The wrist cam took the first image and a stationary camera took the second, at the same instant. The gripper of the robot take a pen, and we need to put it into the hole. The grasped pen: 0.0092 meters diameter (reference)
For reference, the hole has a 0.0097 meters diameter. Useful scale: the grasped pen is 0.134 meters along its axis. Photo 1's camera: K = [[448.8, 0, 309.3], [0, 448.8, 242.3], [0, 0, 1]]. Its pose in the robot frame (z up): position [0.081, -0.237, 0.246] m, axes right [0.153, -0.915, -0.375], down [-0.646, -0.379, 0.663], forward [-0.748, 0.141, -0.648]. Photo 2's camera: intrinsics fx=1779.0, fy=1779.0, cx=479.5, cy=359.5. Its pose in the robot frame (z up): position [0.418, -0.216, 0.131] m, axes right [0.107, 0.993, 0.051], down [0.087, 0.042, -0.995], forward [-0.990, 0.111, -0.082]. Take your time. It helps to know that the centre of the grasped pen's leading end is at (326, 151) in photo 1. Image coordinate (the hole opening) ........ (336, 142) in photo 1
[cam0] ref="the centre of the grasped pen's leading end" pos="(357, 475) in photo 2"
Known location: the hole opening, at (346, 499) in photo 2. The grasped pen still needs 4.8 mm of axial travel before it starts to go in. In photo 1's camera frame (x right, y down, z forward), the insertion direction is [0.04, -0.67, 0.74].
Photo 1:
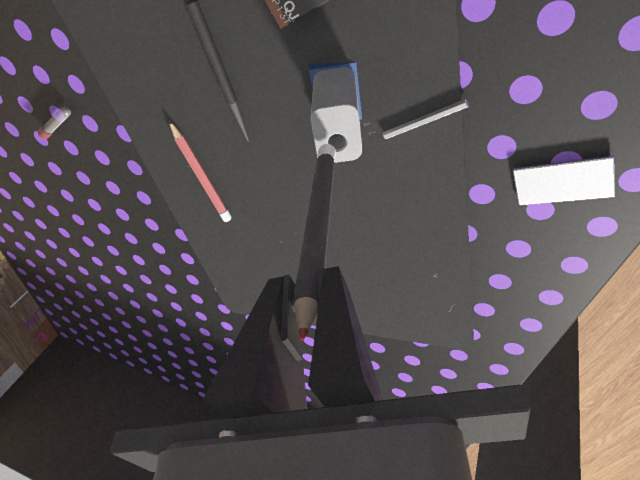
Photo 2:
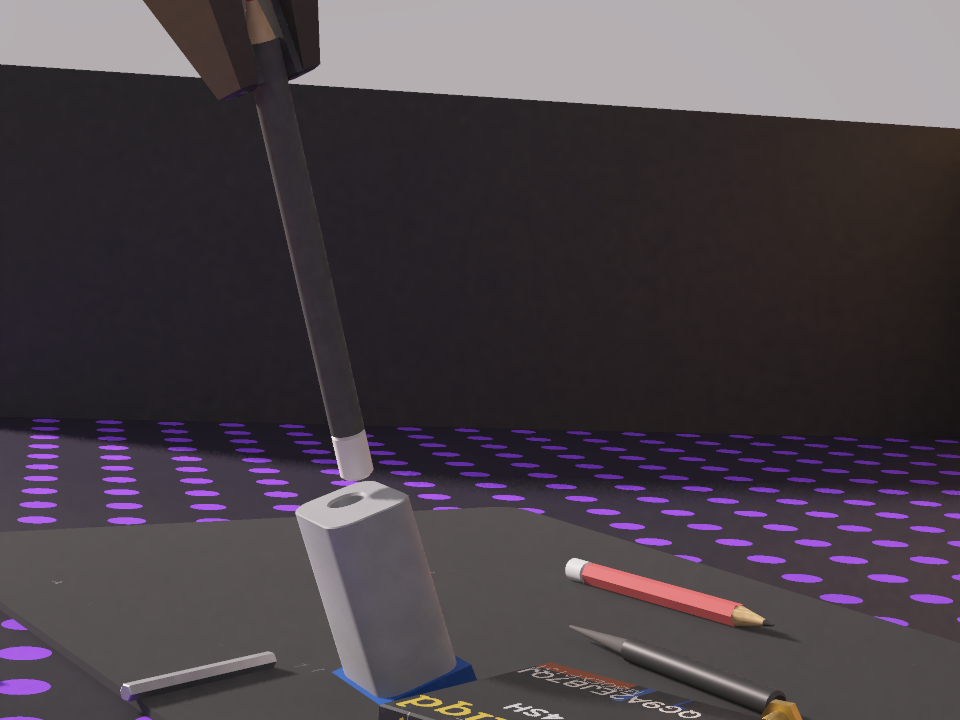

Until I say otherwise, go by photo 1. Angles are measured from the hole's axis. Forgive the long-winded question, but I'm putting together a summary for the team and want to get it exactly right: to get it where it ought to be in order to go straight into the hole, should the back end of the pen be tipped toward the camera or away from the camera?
Away
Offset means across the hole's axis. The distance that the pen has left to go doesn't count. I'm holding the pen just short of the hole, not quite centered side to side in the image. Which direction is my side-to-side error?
Leftward.
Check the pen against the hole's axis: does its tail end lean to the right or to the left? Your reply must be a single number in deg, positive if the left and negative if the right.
2
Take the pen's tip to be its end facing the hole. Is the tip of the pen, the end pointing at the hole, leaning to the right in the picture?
Yes
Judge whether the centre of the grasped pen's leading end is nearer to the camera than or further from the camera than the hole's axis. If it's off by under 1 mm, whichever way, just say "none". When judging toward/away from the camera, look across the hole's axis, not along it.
Further
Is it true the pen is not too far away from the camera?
No
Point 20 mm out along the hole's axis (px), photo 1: (337, 162)
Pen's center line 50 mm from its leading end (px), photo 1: (321, 196)
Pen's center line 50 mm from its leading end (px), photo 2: (319, 304)
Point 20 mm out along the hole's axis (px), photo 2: (326, 431)
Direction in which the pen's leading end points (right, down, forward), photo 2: [0.18, 0.92, 0.34]
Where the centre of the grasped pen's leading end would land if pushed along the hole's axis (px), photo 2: (362, 491)
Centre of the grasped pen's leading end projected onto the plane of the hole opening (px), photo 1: (327, 146)
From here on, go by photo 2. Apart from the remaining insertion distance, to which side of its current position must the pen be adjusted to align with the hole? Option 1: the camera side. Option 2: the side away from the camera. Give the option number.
1
